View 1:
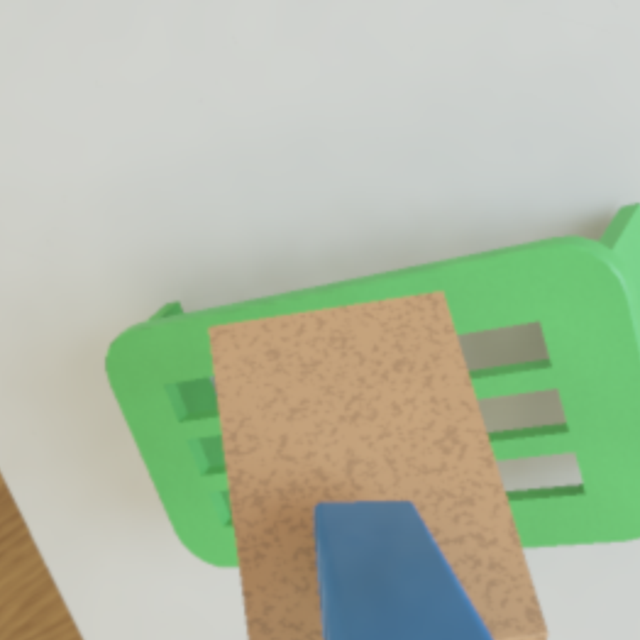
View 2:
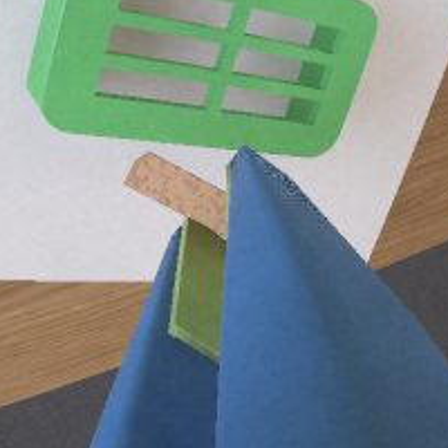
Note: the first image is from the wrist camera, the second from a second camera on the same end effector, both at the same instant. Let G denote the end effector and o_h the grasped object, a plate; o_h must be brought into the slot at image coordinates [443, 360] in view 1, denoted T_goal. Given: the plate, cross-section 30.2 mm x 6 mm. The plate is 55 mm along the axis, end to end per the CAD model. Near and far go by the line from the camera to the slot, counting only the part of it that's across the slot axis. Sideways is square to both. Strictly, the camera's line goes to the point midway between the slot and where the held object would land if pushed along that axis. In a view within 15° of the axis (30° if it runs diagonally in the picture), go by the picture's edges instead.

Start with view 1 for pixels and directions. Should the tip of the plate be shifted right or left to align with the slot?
right
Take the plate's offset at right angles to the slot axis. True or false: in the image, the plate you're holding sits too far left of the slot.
True
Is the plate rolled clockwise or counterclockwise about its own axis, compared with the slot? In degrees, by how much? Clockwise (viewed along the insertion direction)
clockwise, 18.5°
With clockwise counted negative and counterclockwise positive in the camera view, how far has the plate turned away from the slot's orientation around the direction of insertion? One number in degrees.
-18.5°
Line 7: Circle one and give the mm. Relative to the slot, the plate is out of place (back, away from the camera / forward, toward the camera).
Forward, toward the camera, 9 mm
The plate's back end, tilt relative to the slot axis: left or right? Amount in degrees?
right, 33.1°
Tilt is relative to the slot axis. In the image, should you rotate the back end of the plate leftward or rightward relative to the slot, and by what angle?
Leftward, 33.1°
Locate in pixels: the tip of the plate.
[326, 326]
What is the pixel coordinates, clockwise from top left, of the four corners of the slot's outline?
[343, 354], [539, 320], [552, 367], [357, 396]
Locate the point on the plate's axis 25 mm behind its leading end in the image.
[356, 464]
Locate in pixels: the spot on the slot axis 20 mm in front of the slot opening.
[397, 425]
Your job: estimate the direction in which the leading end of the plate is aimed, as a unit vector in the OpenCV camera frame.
[-0.10, -0.78, 0.62]
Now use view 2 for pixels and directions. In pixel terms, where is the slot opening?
[157, 89]
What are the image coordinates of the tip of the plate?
[187, 203]
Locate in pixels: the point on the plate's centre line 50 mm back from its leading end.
[221, 212]
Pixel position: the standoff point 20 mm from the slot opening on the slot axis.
[190, 121]
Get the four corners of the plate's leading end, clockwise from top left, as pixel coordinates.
[135, 160], [251, 221], [239, 244], [122, 183]
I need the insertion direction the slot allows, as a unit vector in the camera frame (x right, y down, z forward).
[-0.47, -0.45, 0.76]
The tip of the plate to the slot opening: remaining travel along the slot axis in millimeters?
25 mm
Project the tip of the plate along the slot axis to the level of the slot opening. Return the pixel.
[147, 155]
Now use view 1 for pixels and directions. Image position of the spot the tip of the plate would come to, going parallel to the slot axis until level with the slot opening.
[394, 251]
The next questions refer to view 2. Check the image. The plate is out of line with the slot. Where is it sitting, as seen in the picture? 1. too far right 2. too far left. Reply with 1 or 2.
2
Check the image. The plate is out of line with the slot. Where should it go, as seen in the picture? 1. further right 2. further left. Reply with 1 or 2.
1
